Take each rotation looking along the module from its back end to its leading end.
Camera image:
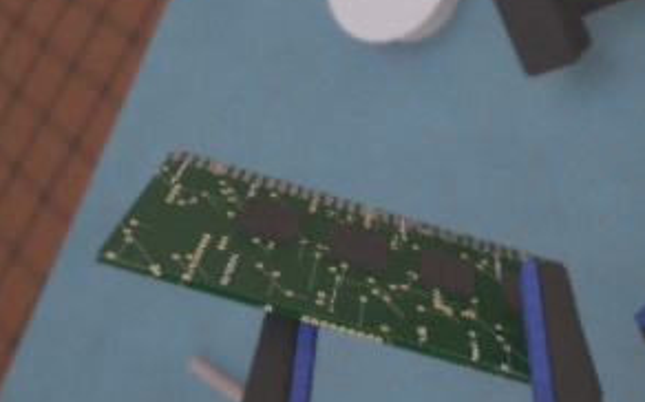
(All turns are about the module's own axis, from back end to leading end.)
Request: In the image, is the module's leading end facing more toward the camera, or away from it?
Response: away
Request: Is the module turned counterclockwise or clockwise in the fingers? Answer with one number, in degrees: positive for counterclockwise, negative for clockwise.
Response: -18
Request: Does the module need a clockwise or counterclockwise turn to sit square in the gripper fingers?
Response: counterclockwise
